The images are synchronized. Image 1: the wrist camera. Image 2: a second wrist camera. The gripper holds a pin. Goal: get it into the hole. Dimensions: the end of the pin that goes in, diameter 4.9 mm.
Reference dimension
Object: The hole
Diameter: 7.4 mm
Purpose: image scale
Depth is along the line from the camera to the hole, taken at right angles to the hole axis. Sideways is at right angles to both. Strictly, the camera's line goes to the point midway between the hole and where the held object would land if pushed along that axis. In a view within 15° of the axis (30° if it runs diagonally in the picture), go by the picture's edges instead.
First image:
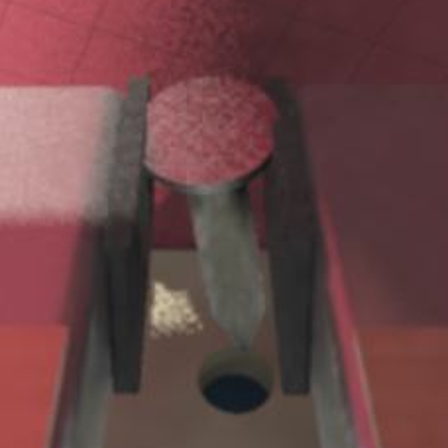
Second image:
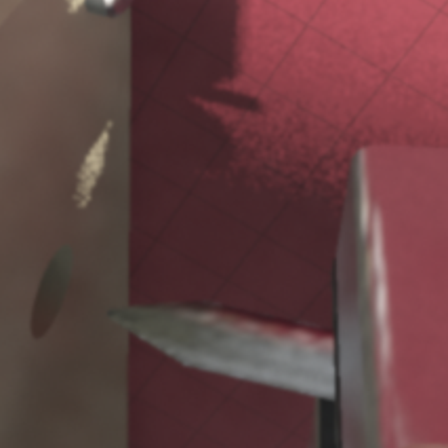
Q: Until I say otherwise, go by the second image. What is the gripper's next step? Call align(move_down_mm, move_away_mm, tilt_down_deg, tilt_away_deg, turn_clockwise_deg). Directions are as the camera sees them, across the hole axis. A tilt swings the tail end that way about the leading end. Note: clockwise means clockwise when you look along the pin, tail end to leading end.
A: align(-0.5, -0.8, 1, 7, 0)
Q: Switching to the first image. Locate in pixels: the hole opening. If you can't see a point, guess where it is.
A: (235, 379)
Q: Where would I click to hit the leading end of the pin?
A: (246, 349)
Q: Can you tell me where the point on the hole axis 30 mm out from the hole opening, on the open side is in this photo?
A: (239, 158)
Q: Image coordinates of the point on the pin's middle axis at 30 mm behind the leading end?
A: (206, 128)
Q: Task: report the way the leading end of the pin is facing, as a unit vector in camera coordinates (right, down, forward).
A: [0.16, 0.74, 0.65]
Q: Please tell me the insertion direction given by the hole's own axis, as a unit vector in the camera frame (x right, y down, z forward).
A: [0.04, 0.78, 0.62]
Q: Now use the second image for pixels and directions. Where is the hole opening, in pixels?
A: (52, 291)
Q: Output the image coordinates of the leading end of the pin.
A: (109, 312)
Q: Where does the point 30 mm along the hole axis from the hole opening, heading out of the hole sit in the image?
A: (416, 385)
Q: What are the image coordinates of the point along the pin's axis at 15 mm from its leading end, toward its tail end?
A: (286, 353)
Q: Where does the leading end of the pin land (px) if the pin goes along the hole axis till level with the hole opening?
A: (53, 298)
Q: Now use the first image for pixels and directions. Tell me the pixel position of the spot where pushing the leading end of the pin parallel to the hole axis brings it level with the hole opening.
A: (245, 378)
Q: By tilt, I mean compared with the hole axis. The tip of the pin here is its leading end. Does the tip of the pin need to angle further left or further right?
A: Further left
